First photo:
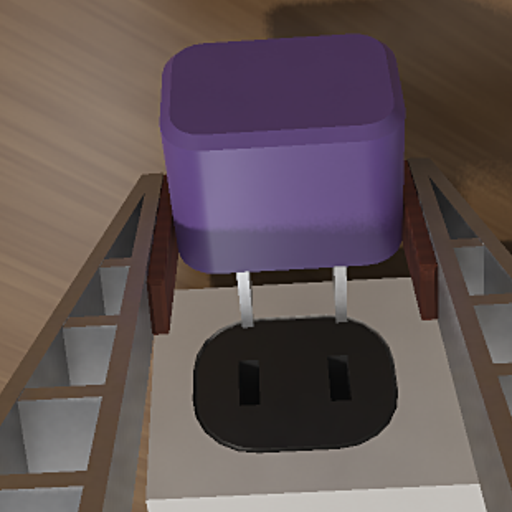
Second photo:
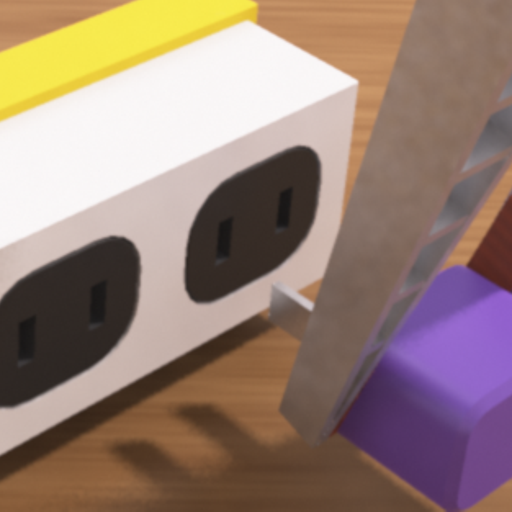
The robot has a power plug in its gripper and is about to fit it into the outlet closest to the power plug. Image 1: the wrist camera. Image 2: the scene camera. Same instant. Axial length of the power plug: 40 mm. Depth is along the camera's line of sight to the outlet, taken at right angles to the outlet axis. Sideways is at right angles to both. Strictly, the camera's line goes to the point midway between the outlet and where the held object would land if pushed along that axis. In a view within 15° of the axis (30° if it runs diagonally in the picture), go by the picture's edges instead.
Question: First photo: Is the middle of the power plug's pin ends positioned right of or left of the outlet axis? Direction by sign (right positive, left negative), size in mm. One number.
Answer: 0.6

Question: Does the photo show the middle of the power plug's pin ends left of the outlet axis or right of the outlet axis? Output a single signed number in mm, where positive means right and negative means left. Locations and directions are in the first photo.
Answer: 0.6

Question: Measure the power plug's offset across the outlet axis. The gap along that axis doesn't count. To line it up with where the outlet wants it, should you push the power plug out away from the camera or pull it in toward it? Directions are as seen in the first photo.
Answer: Pull in

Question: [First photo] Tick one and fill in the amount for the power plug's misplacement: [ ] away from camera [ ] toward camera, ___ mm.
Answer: Away from camera, 3.9 mm

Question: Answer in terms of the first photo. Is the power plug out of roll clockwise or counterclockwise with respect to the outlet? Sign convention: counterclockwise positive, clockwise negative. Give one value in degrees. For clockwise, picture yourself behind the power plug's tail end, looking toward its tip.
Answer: 0

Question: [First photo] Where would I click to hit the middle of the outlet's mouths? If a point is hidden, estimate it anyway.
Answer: (294, 380)

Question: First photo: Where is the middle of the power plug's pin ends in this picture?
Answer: (293, 308)

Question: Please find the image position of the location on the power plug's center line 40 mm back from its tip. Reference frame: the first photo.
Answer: (279, 84)

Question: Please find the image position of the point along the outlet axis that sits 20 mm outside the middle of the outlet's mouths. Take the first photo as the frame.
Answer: (288, 285)

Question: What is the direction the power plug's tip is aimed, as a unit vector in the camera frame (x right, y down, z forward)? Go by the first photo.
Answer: [0.07, 0.77, 0.64]

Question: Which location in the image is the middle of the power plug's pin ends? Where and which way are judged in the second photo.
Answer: (302, 282)

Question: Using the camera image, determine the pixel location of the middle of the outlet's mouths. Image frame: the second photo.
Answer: (254, 225)

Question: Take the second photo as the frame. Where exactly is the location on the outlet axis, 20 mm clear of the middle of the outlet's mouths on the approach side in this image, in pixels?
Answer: (354, 290)

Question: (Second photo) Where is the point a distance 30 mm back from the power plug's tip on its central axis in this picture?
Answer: (462, 388)

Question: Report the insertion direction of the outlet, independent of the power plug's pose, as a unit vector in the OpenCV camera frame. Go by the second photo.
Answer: [-0.67, -0.40, 0.63]

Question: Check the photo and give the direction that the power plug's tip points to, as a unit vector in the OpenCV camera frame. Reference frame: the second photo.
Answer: [-0.67, -0.40, 0.63]

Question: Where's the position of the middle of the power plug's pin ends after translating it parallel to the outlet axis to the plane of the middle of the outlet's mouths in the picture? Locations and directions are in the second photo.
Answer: (249, 247)

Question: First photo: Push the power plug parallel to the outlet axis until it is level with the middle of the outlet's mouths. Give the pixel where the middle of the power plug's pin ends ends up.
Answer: (296, 357)

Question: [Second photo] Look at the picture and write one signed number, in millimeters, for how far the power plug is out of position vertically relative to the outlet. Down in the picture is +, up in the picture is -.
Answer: +3.2 mm

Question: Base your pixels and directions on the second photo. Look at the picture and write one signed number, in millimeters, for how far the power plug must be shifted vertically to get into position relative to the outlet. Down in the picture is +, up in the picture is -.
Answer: -3.2 mm
